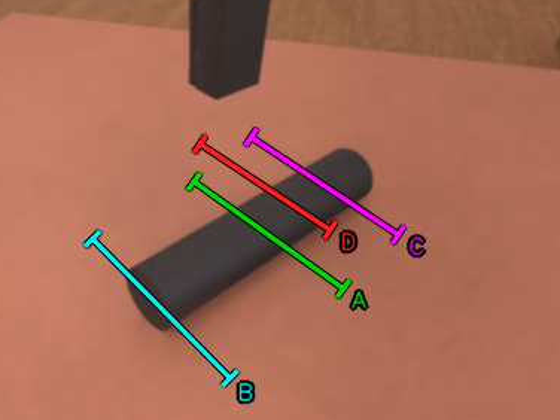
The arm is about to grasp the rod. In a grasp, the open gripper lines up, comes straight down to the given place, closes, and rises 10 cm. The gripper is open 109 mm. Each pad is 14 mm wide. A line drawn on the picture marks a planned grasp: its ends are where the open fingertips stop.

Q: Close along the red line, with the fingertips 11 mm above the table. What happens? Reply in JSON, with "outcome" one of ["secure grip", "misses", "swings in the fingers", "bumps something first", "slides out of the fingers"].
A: {"outcome": "secure grip"}
